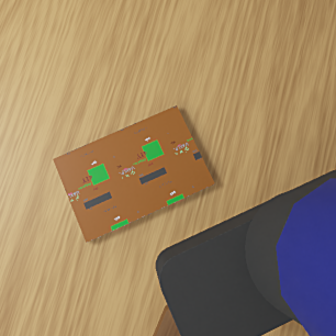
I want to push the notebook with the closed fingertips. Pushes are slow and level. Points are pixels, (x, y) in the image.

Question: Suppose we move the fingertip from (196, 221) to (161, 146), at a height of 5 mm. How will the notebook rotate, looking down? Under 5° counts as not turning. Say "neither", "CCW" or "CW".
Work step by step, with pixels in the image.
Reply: In the image, it goes mostly up.
The center of mass is at (133, 172).
The push's line passes right of the center of mass.
Pushing up, right of the center of mass, turns it counterclockwise.
Answer: CCW
